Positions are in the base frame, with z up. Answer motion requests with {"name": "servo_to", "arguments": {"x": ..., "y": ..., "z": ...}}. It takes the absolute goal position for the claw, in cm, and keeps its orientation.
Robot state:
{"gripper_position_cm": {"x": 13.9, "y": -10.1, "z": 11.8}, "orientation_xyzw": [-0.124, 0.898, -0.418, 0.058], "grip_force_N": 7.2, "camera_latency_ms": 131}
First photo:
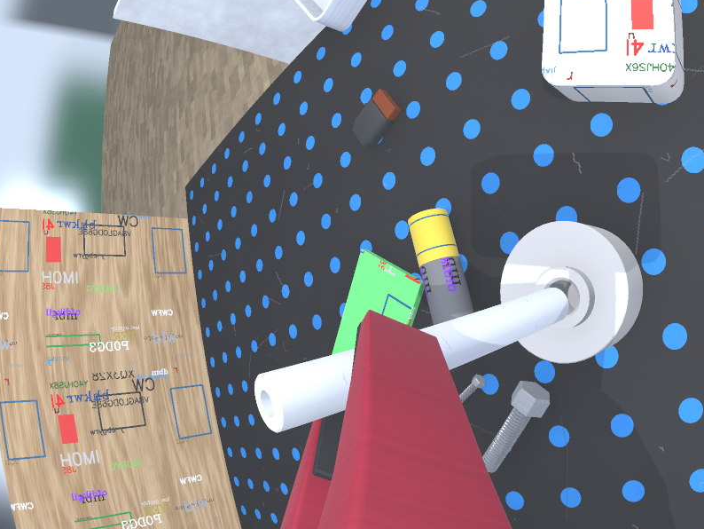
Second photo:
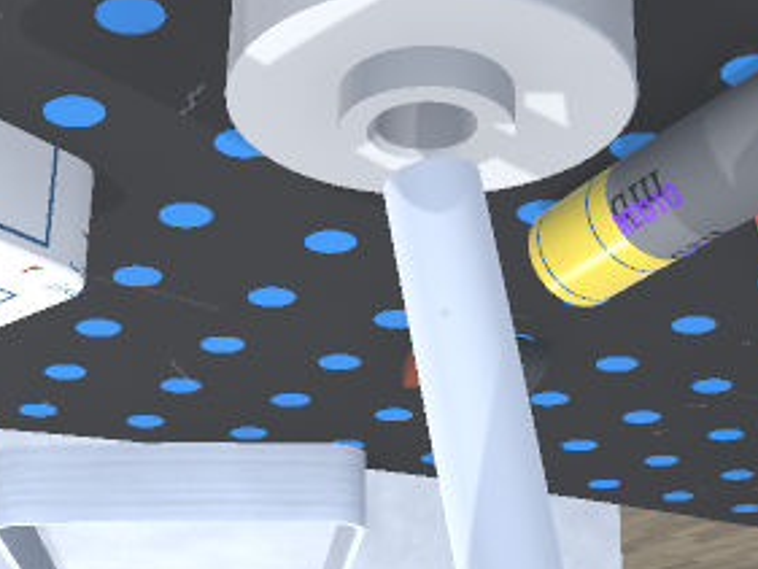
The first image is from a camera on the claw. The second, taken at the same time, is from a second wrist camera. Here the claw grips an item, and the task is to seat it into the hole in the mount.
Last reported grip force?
7.2 N
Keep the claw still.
{"name": "servo_to", "arguments": {"x": 13.9, "y": -10.1, "z": 11.8}}
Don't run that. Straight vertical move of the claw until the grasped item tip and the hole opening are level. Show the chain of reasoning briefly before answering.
Now at {"x": 13.9, "y": -10.1, "z": 11.8}
Move by {"x": 0.0, "y": 0.0, "z": -0.9}
x: 13.9 + 0.0 = 13.9
y: -10.1 + 0.0 = -10.1
z: 11.8 - 0.9 = 10.9
=> {"name": "servo_to", "arguments": {"x": 13.9, "y": -10.1, "z": 10.9}}
